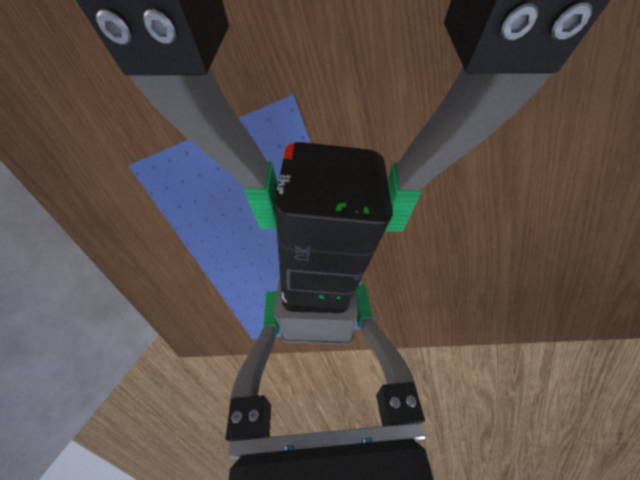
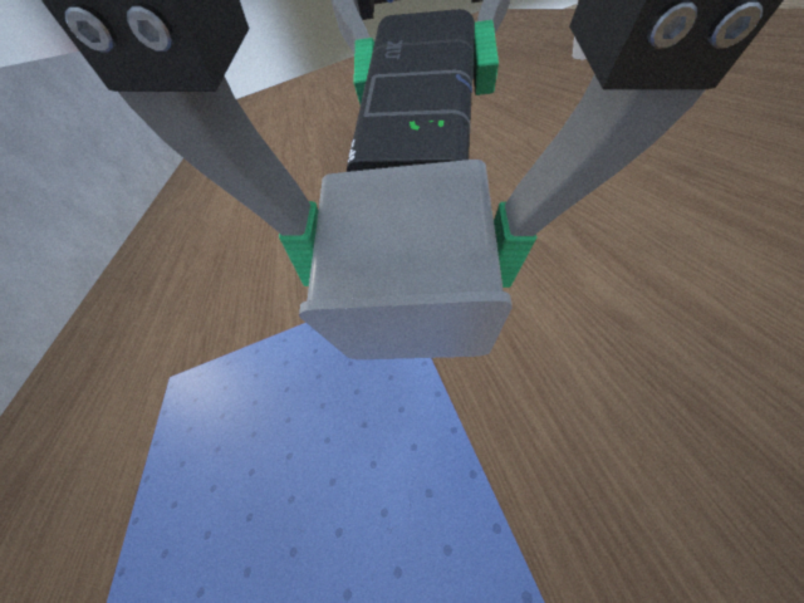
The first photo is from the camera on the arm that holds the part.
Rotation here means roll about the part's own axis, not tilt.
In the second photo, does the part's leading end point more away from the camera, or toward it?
Toward
